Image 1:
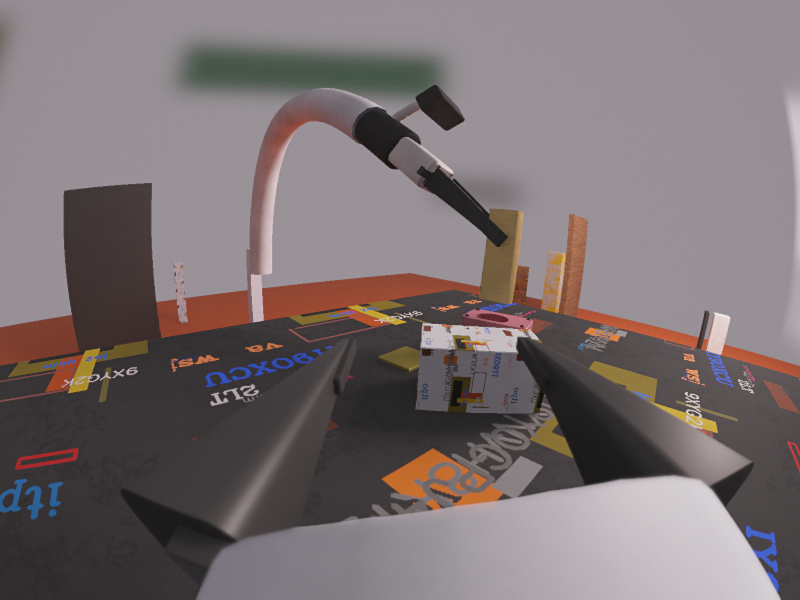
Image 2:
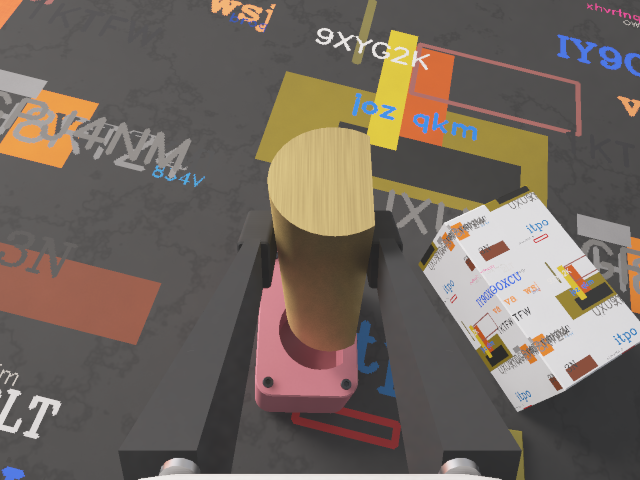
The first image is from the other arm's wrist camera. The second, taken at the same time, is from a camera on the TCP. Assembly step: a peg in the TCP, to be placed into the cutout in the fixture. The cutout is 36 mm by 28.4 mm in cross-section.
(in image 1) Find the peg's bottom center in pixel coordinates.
(495, 300)

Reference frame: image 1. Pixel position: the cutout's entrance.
(491, 317)

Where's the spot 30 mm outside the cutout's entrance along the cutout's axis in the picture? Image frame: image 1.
(495, 289)

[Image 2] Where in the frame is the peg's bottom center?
(329, 310)

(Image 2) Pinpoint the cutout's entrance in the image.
(319, 329)

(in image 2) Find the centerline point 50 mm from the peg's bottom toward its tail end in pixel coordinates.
(331, 253)

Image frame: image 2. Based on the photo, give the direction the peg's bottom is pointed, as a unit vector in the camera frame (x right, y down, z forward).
[0.00, 0.49, 0.87]

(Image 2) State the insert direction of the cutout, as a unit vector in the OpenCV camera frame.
[-0.11, 0.47, 0.87]

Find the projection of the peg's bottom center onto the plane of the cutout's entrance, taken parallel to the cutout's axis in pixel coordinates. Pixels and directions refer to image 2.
(323, 325)

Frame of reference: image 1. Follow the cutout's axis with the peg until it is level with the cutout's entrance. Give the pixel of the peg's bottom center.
(493, 318)

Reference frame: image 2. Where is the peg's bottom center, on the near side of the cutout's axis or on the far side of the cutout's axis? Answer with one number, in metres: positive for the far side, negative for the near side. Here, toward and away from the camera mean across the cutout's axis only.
0.0024

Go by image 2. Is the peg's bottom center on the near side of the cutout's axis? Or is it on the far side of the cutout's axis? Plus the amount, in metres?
far side, 0.0024 m

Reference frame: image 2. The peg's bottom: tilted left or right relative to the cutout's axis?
right

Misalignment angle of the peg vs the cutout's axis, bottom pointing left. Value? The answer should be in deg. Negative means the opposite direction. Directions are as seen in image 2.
-6.3

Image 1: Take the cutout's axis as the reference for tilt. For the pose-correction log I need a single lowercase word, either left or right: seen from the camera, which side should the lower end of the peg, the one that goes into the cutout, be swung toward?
right

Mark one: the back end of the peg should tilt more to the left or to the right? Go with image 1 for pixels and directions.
left
